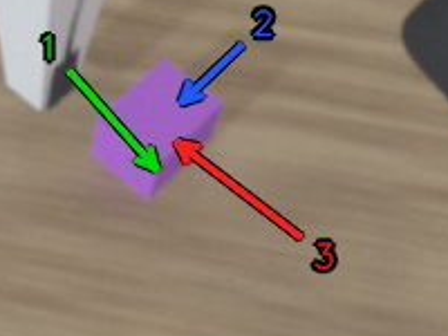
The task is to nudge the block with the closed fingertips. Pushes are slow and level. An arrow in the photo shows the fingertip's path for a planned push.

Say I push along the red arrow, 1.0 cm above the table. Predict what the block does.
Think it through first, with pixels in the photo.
The push goes from [299, 236] to [178, 143].
In the photo, it goes mostly left.
The center of mass is at [156, 128].
The push's line passes through the center of mass.
Pushing left, through the center of mass, slides it with almost no turn.
Answer: It slides along with almost no turn.
